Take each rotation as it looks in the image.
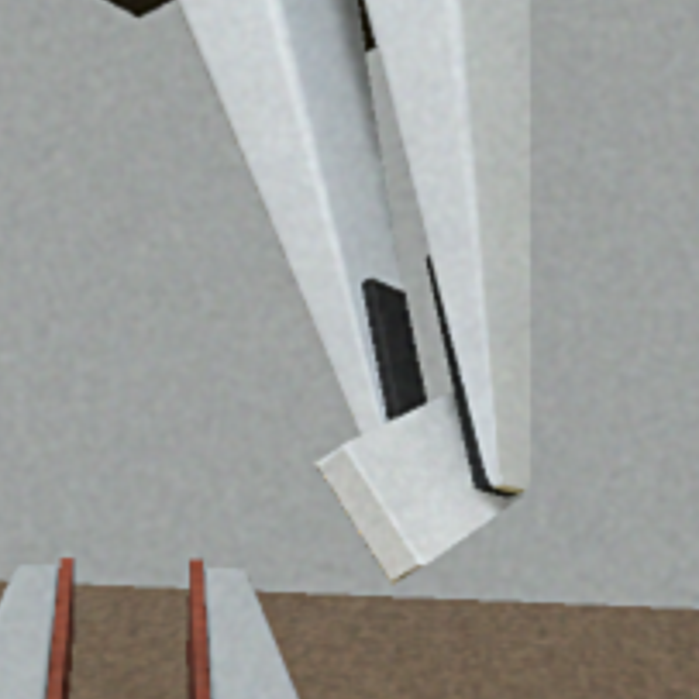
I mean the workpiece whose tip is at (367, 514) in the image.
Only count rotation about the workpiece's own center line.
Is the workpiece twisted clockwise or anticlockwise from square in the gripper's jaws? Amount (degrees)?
Anticlockwise, 14°
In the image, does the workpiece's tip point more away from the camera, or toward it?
Toward
